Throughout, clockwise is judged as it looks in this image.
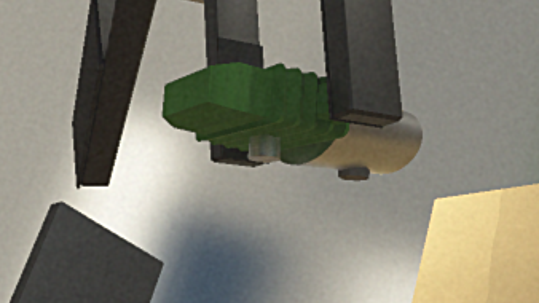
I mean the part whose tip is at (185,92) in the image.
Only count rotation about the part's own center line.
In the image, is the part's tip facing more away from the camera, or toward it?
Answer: Toward
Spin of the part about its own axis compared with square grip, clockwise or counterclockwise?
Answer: Clockwise
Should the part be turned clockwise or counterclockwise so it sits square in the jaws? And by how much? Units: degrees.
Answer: 6 deg counterclockwise
